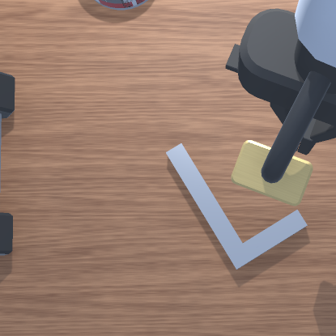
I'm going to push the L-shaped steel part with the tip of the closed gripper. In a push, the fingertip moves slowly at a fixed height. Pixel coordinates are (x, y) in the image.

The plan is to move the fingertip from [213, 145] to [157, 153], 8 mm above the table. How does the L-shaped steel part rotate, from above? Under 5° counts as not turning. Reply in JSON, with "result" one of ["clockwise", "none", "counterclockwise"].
{"result": "counterclockwise"}
